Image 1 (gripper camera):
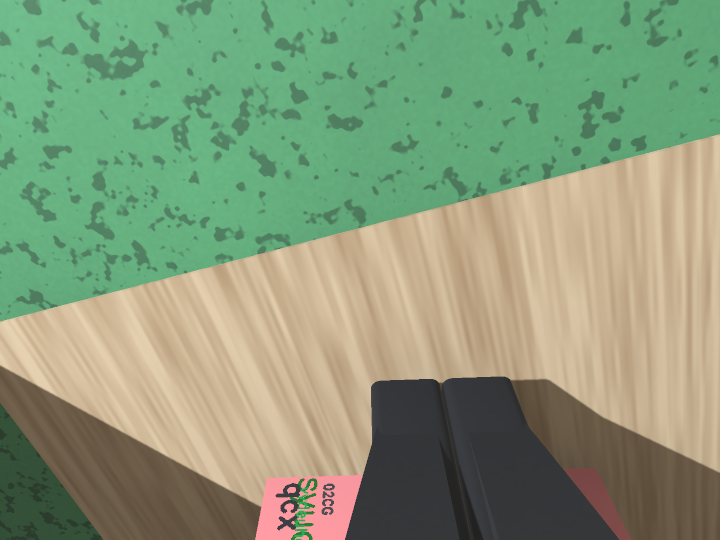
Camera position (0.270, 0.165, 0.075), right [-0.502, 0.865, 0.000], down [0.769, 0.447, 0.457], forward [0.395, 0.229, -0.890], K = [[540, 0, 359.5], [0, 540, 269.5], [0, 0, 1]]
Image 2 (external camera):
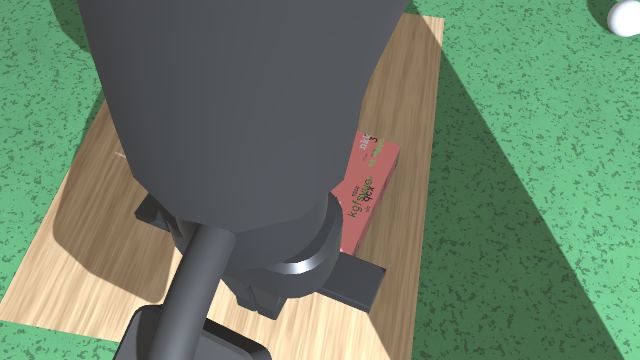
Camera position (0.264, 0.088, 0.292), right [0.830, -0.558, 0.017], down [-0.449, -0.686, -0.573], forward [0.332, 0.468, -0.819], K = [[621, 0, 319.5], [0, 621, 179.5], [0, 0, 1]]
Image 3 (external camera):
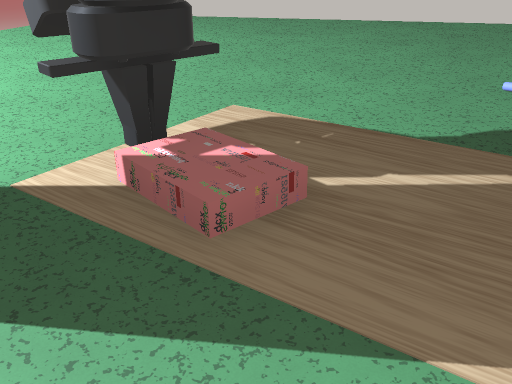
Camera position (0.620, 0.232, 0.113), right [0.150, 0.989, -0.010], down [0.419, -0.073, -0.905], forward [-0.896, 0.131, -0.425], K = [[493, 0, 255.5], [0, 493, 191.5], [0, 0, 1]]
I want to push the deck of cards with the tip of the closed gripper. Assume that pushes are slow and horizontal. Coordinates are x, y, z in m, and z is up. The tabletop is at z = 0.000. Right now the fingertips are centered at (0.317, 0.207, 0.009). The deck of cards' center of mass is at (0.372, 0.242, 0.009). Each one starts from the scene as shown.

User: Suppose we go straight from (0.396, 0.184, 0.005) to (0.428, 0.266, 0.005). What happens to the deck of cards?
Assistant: It slides, and turns counterclockwise by about 25° (seen from above).

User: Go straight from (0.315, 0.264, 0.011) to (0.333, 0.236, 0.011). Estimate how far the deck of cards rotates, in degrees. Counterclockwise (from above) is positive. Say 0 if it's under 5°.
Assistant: 22

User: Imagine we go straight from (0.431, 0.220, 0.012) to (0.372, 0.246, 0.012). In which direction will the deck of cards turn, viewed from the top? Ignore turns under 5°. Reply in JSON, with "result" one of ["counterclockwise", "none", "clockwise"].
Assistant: {"result": "counterclockwise"}

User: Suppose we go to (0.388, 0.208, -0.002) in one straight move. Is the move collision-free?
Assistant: No.

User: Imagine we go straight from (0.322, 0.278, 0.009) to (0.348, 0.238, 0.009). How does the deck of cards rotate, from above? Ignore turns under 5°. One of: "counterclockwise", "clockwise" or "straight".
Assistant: counterclockwise

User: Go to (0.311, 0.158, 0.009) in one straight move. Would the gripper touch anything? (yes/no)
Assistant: no

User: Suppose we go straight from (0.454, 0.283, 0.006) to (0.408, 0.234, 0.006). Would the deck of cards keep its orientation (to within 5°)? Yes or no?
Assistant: No

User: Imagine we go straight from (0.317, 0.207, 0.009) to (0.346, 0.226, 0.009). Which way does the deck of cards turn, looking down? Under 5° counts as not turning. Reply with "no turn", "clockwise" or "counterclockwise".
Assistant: no turn

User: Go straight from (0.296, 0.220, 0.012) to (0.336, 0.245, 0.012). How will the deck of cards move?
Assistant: It slides, and turns clockwise by about 10° (seen from above).

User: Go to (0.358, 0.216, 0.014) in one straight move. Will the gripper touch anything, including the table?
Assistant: Yes

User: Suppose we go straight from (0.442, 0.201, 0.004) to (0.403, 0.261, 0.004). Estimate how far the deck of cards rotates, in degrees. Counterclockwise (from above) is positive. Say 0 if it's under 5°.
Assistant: 35
